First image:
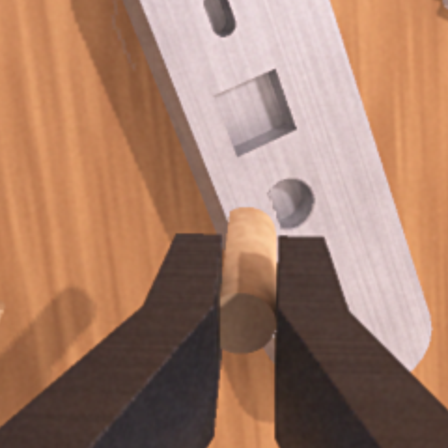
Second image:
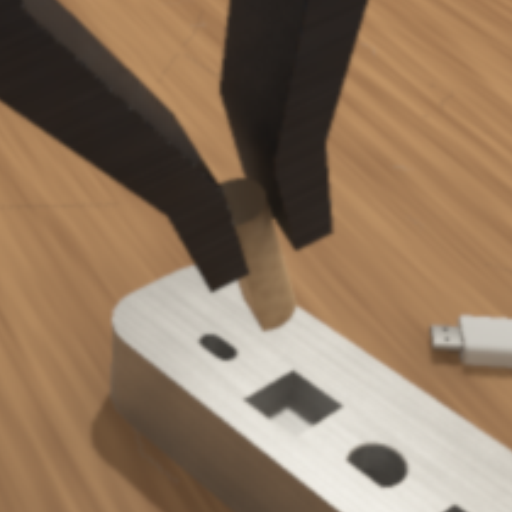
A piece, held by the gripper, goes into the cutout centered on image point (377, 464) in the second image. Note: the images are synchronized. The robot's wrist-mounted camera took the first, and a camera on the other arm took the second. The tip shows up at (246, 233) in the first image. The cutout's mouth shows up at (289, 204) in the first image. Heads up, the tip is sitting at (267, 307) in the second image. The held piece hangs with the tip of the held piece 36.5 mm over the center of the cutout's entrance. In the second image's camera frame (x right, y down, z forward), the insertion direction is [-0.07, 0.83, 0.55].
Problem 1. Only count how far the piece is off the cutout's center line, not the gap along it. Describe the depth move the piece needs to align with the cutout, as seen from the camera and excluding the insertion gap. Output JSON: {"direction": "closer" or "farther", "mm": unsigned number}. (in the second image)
{"direction": "farther", "mm": 4.5}
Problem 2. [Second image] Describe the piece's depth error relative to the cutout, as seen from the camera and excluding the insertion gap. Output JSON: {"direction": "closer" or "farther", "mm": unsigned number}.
{"direction": "closer", "mm": 4.5}
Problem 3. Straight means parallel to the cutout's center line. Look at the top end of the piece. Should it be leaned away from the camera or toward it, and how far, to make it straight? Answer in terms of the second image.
Away from the camera, 18 degrees
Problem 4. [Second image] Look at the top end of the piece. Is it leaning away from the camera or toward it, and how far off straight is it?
Toward the camera, 18 degrees
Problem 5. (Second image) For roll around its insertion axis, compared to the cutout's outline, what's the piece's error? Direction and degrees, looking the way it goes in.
Clockwise 20°
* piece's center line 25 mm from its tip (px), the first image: (240, 315)
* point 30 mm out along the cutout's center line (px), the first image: (348, 251)
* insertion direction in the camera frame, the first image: [-0.33, -0.23, 0.91]
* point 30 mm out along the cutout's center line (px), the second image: (399, 340)
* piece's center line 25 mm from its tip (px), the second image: (237, 211)
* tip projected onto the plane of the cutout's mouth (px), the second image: (251, 463)
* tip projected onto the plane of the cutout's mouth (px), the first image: (189, 176)
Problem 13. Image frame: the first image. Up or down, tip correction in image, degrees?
Down 8°
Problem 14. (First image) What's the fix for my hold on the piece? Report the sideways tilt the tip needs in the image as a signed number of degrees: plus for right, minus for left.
-20°
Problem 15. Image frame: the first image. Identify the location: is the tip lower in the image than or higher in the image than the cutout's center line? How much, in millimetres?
higher, 8.3 mm
